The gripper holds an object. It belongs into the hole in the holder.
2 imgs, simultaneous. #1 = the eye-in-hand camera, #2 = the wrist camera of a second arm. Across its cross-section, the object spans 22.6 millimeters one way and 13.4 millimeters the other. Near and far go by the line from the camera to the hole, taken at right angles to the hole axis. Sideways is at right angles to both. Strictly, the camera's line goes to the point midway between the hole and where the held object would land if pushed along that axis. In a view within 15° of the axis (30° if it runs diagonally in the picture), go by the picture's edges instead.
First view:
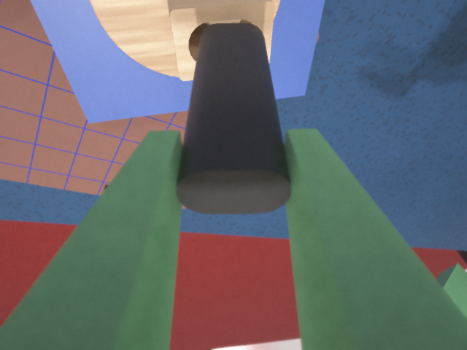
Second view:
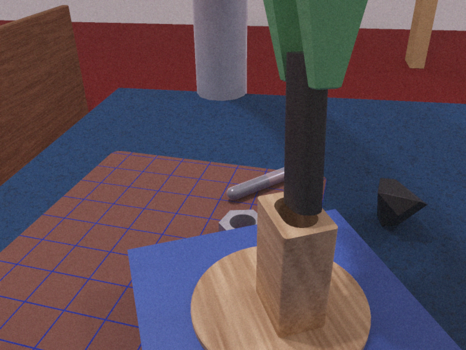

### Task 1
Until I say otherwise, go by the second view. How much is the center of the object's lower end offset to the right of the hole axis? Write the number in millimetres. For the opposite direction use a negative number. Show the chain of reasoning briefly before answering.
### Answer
Tip at (302, 205), hole at (295, 211)
Gap along the axis ≈ 4.0 mm
Pushed straight in, it lands at (301, 213)
Its miss has a component of 6.1 px to the right
Scale that way ≈ 2.18 px/mm
Offset = 6.1 / 2.18 = 2.8 mm
Final answer: +2.8
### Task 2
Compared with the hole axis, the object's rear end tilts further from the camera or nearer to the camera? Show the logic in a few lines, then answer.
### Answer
If it were straight, the object would be seen about 56° from end-on
It's seen about 68° from end-on
Its rear end leans 68 - 56 = 12° further from the camera, so its tip points nearer to the camera
Final answer: Further
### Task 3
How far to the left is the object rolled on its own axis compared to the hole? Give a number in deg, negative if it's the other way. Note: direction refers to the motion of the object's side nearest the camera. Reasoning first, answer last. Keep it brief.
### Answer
Across its tip, its midline runs from (288, 207) to (315, 204)
Matched to the hole, that would run from (288, 207) to (315, 204)
So it's rolled about 0°
Final answer: 0
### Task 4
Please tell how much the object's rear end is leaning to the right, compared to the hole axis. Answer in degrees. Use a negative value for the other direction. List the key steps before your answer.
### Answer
Tip at (302, 205)
50 mm back along its center line: (306, 95)
If it were straight, that would be at (310, 102)
The difference has a component of 4.9 px to the left
At about 2.46 px/mm, that's 4.9 / 2.46 = 2.0 mm
Its rear end leans asin(2.0 / 50) = 2° that way, so its tip points to the right
Final answer: -2
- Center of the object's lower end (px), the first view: (232, 43)
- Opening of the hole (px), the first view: (224, 44)
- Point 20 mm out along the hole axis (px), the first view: (235, 74)
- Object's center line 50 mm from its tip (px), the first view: (233, 136)
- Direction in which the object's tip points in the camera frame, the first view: [-0.01, -0.73, 0.68]
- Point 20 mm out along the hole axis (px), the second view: (298, 174)
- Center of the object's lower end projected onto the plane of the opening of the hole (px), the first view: (229, 37)
